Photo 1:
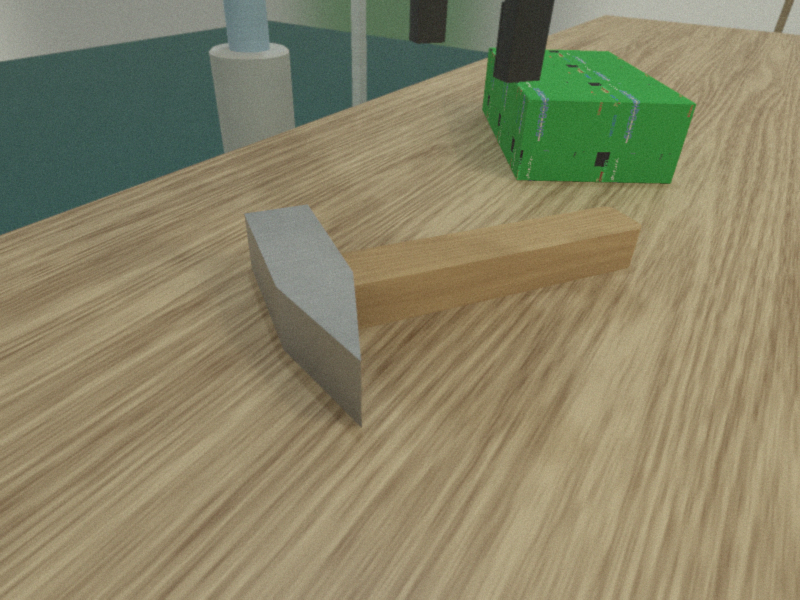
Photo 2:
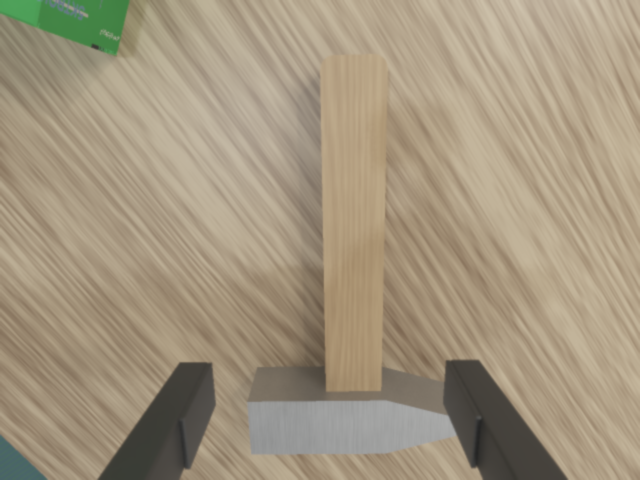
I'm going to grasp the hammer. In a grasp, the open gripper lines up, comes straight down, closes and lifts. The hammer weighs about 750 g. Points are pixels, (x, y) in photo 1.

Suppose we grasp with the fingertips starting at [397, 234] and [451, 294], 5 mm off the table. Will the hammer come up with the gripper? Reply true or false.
false
